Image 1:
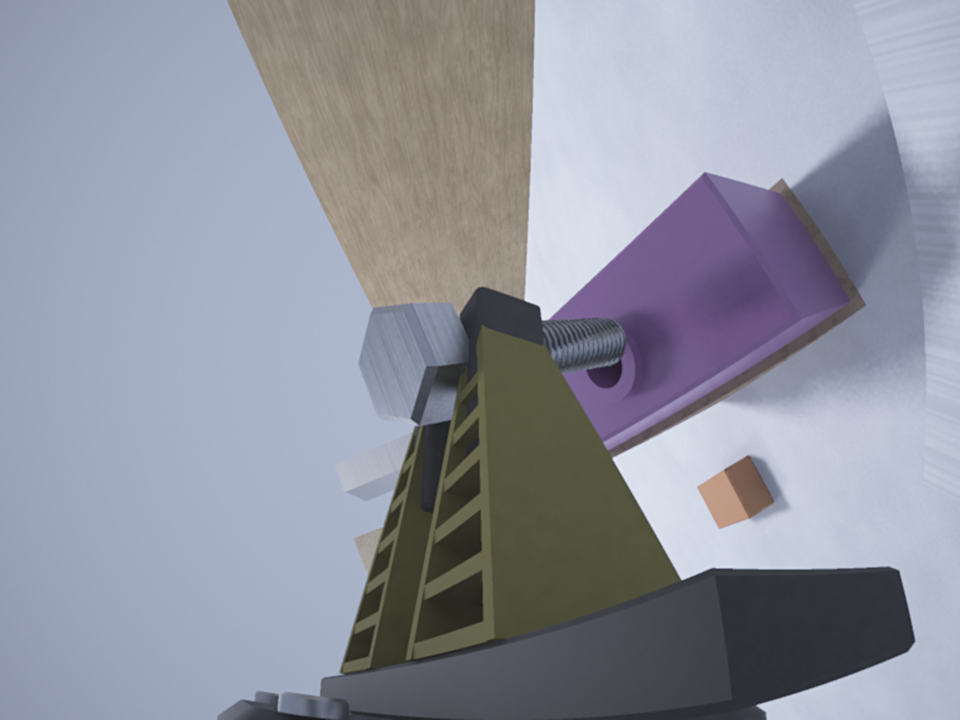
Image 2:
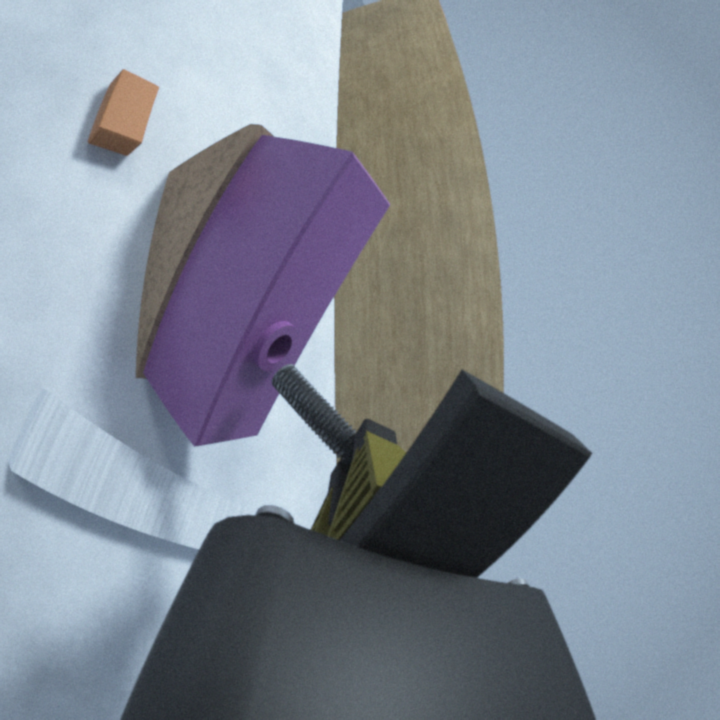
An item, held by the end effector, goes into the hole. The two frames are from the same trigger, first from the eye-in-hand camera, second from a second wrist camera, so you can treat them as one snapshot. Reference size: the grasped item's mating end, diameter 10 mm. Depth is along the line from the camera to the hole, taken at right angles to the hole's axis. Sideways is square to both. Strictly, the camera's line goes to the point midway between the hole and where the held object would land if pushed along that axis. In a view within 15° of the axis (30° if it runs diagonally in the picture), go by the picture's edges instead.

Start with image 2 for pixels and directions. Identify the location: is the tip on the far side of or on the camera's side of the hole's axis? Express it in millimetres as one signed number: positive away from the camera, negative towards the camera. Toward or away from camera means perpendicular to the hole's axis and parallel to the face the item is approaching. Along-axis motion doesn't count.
4.8
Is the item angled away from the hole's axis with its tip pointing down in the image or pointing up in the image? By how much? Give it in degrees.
Up, 7 deg
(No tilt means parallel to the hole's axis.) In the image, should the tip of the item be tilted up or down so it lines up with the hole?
down
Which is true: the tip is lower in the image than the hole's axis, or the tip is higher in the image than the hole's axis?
Lower
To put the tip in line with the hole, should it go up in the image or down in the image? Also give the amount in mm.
Up, 5.7 mm
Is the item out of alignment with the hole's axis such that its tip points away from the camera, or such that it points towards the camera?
Towards
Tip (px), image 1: [606, 341]
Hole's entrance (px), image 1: [603, 364]
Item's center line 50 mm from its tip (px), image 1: [405, 363]
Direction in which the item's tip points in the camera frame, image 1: [0.72, -0.08, 0.69]
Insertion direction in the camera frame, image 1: [0.79, -0.16, 0.60]
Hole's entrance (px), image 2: [279, 349]
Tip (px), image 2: [282, 374]
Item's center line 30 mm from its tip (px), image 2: [345, 443]
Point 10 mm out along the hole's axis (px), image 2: [301, 366]
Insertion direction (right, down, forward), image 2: [-0.76, -0.54, 0.37]
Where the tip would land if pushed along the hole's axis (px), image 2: [274, 367]
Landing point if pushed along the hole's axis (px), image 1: [618, 338]
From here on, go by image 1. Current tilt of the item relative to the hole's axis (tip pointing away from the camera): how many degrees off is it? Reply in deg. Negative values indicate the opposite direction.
7
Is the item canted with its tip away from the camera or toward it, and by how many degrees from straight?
Tip away from the camera, 7°
